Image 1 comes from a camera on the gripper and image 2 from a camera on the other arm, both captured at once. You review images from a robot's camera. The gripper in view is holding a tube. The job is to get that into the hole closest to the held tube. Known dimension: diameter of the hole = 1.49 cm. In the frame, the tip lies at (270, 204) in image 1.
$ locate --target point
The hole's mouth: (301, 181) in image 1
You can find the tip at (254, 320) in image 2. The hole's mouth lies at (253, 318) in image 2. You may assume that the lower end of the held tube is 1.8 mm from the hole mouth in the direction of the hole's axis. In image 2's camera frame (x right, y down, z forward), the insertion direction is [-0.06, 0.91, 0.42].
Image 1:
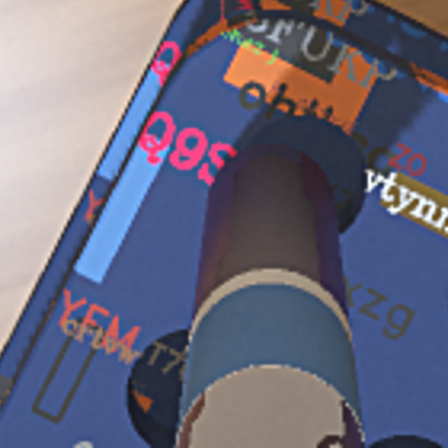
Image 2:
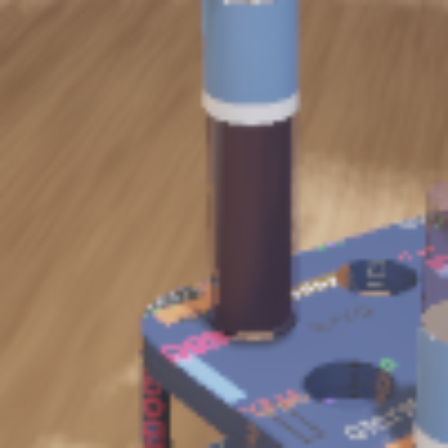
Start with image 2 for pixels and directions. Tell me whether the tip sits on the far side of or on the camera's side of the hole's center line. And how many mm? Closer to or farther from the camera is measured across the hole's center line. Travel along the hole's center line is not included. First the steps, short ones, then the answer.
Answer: Image 2: tip at (254, 320), hole at (253, 318)
Image 1: tip at (270, 204), hole at (301, 181)
Let g be the gap along the axis, d the offset away from image 2's camera, and s the offset to the right in image 2
s ≈ 0.1 mm
In image 2 it looks -0.4 mm out along the axis: 0.88 g + 0.48 d = -0.4
In image 1 it looks -3.8 mm across the axis (right is positive): 0.95 d + 0.31 s = -3.8
Solving: g = 1.7 mm, d = -4.0 mm
=> Camera's side, 4.0 mm
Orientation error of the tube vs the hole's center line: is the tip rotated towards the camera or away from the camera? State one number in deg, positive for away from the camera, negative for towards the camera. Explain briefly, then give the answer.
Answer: Tip at (254, 320)
50 mm back along its center line: (250, 35)
If it were straight, that would be at (256, 32)
The difference has a component of 3.2 px towards the camera
At about 2.1 px/mm, that's 3.2 / 2.1 = 1.5 mm
Its rear end leans asin(1.5 / 50) = 2° that way, so its tip points away from the camera
=> 2
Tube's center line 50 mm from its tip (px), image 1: (270, 414)
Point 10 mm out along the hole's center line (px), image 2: (254, 264)
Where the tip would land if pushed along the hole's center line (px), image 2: (254, 329)
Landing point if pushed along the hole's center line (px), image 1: (270, 199)
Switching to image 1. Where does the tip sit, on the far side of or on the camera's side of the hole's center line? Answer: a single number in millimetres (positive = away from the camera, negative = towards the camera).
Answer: 1.5
